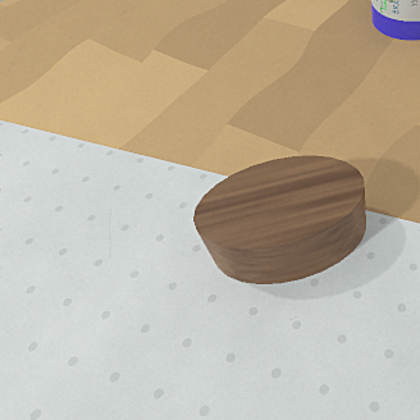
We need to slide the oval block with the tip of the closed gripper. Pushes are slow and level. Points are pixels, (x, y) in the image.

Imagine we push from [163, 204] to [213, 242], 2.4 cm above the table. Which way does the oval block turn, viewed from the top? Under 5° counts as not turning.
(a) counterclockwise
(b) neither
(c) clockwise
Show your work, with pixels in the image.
In the image, it goes mostly right.
The center of mass is at [286, 218]. Projected to the push's height, it's at [283, 207].
The push's line passes below the center of mass.
Pushing right, below the center of mass, turns it counterclockwise.
Answer: a
